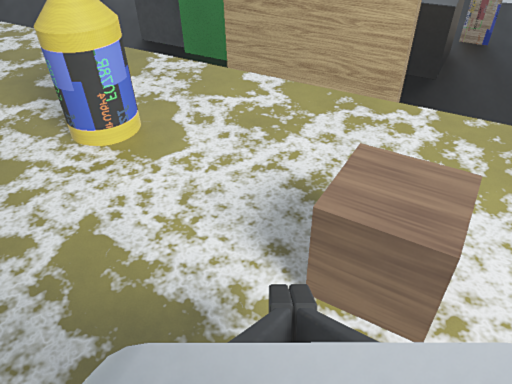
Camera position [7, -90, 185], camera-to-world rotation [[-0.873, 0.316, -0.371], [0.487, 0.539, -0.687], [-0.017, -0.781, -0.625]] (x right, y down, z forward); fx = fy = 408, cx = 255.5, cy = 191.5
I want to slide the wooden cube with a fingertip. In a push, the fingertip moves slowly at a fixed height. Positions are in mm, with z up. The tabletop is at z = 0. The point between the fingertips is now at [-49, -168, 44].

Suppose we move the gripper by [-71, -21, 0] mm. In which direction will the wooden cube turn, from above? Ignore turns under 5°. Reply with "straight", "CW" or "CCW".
straight

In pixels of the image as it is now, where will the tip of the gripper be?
[387, 224]

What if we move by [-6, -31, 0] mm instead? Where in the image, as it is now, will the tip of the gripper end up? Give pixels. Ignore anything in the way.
[263, 261]

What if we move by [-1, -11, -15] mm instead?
[276, 317]

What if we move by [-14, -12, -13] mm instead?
[300, 301]

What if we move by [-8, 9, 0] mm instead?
[318, 325]

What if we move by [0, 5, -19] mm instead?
[293, 352]

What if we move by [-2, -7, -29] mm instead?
[282, 341]

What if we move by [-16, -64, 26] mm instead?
[245, 170]
